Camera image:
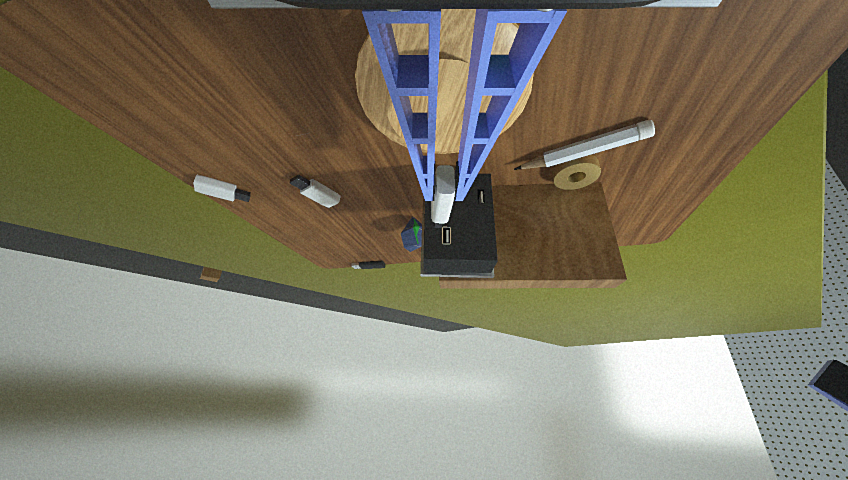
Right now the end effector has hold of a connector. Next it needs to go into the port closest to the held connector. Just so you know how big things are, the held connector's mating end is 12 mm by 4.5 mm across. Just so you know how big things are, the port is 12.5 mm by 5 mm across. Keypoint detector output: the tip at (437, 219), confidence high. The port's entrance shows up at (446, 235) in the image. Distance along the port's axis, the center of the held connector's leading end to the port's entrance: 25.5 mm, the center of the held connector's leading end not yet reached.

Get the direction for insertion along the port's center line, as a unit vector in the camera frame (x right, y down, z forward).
[0.00, 0.44, 0.90]

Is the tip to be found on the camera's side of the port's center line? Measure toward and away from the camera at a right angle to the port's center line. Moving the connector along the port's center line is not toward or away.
Yes

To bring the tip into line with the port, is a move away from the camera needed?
Yes

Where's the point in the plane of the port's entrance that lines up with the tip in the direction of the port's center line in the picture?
(436, 237)

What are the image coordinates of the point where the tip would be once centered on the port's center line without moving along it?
(448, 217)

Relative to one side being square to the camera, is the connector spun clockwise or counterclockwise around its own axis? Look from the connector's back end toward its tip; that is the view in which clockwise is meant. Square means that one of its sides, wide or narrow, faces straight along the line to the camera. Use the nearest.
Counterclockwise

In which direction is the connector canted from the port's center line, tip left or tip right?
Left

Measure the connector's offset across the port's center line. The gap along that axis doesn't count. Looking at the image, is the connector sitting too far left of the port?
Yes

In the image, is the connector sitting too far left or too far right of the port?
Left

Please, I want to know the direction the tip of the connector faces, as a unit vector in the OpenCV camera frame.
[-0.05, 0.42, 0.91]

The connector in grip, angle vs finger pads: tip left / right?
Left

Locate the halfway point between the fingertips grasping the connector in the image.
(443, 194)

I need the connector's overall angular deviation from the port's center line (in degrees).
3
